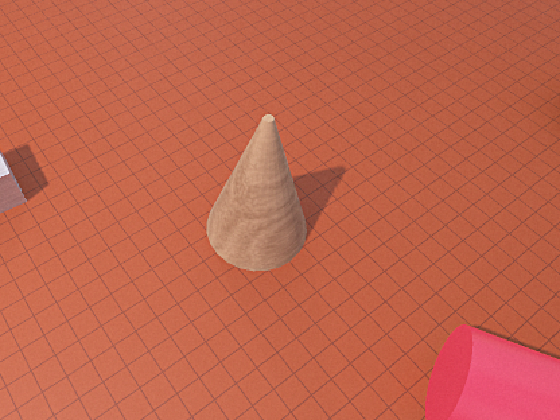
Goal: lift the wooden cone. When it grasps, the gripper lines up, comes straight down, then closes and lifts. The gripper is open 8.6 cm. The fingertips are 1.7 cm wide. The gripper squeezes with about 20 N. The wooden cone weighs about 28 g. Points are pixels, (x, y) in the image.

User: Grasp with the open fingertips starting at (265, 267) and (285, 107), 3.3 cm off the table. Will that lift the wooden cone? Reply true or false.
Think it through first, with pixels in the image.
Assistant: Way in: clear.
The fingers overlap it by 3.7 cm from their tips.
Width at the pads: 2.6 cm
Once gripped, the pads press on it about 15° from head-on.
Weight: about 28 g
Center of mass: (259, 203), 0.4 cm horizontally from the middle of where it's gripped
The pads can hold that.
Answer: true
